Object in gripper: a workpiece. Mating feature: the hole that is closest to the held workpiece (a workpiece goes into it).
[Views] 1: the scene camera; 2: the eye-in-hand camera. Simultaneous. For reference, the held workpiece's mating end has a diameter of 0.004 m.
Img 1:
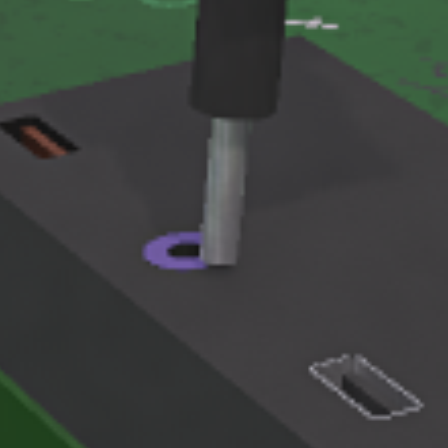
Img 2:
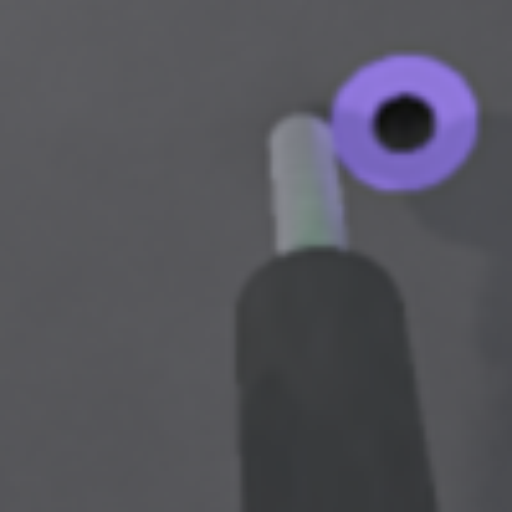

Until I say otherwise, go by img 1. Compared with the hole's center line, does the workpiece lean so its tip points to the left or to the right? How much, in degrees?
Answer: Left, 7 deg
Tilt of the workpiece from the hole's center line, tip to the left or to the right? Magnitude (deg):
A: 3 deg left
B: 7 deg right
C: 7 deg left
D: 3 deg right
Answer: C
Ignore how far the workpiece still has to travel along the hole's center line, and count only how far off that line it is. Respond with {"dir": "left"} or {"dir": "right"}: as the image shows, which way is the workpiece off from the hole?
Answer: {"dir": "right"}
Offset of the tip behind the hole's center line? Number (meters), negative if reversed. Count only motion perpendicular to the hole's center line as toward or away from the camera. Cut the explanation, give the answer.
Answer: -0.0059
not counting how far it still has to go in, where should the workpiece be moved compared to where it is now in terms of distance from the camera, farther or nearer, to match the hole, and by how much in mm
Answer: farther, 5.9 mm
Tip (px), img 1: (217, 263)
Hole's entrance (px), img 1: (187, 251)
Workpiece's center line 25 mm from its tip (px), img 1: (239, 42)
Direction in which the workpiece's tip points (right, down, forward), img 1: [-0.08, 0.95, 0.31]
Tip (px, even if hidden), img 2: (301, 137)
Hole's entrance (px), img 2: (404, 123)
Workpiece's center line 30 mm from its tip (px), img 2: (334, 470)
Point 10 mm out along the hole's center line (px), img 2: (426, 196)
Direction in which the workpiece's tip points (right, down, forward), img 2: [-0.01, -0.41, 0.91]
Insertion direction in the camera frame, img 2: [-0.03, -0.29, 0.96]
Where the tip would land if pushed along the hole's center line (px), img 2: (299, 128)
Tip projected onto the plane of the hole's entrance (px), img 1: (218, 273)
